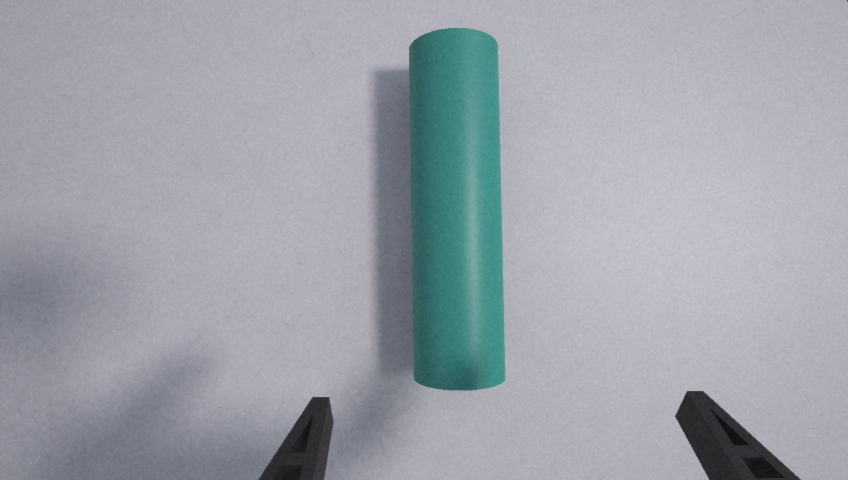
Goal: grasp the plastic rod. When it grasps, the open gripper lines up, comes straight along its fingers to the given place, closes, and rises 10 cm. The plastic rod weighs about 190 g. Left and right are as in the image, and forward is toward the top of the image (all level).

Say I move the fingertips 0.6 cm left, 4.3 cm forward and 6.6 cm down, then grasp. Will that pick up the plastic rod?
No.
